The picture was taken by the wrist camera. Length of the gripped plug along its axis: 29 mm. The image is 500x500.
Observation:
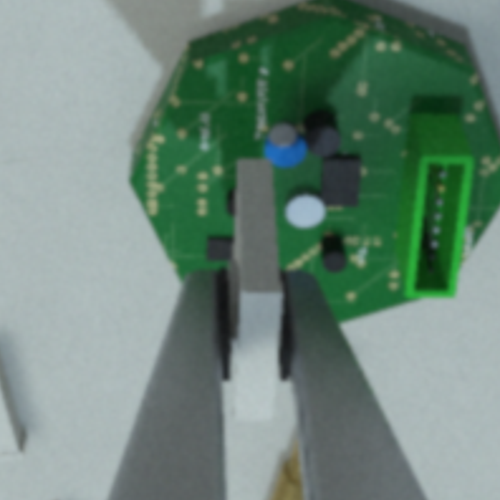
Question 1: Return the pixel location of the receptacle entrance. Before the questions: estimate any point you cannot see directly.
[438, 229]
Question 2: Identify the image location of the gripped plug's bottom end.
[251, 217]
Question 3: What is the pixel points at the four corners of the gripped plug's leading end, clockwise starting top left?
[238, 157], [271, 158], [263, 273], [232, 273]
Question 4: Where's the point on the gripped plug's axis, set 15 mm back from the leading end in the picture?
[254, 286]
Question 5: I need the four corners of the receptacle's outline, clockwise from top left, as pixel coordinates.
[428, 163], [465, 163], [448, 291], [413, 291]
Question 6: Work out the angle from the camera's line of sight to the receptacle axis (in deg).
40.7
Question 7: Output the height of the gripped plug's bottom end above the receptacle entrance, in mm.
1.9
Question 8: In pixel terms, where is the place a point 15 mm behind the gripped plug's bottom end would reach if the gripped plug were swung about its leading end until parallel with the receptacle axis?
[255, 278]
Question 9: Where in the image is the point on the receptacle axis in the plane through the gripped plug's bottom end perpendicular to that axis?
[440, 236]
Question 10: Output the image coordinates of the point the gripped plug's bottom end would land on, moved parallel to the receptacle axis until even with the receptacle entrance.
[250, 210]
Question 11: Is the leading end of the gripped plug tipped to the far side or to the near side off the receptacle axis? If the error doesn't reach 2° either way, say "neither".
near side
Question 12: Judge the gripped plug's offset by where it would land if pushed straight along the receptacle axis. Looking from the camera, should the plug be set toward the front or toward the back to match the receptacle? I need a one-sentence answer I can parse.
It should be set toward the back.
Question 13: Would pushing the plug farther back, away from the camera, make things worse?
No
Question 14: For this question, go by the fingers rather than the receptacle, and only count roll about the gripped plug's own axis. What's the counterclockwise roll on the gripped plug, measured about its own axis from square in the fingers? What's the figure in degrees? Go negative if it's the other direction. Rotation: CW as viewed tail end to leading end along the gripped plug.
0.1
